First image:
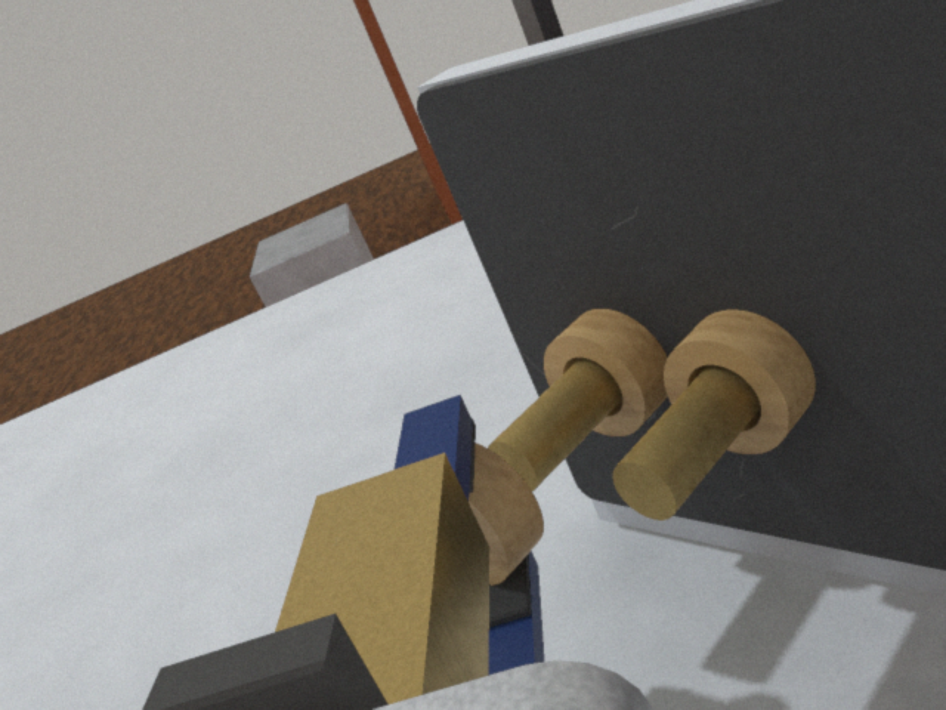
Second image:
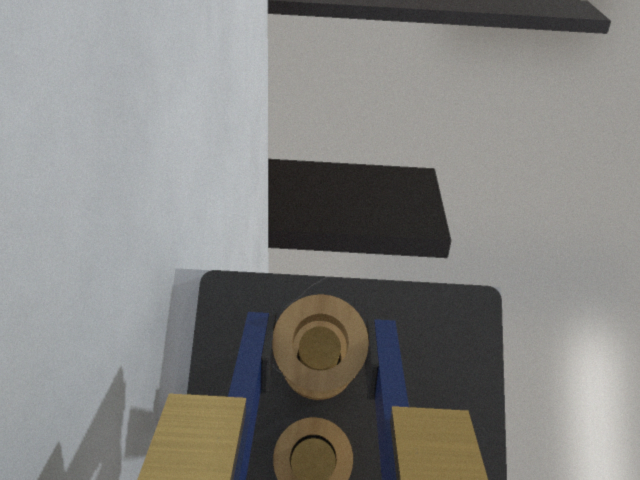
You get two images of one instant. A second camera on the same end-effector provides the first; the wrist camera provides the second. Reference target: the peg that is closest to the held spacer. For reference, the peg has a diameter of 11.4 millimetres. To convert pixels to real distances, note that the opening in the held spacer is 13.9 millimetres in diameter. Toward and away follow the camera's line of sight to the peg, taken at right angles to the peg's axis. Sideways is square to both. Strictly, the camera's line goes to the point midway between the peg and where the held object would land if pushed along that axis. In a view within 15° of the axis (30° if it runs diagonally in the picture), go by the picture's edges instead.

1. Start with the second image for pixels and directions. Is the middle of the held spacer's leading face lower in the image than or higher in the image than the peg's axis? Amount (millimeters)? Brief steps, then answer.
Leading end at [319, 347], peg at [319, 347]
Gap along the axis ≈ 7.0 mm
Pushed straight on, it lands at [319, 350]
Its miss has a component of 3.3 px toward the bottom of the picture
Scale that way ≈ 3.73 px/mm
Offset = 3.3 / 3.73 = 0.9 mm
Final answer: 0.9 mm lower
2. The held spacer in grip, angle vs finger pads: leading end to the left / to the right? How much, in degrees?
1 deg right
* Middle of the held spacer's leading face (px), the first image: [490, 492]
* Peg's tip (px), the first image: [511, 467]
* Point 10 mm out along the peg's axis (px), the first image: [476, 502]
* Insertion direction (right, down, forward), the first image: [0.63, -0.54, 0.56]
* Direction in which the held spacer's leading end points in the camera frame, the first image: [0.63, -0.54, 0.56]
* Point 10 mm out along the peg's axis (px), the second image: [320, 342]
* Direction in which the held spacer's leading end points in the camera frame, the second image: [-0.02, 0.30, 0.95]
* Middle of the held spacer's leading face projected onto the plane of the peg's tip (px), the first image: [515, 468]
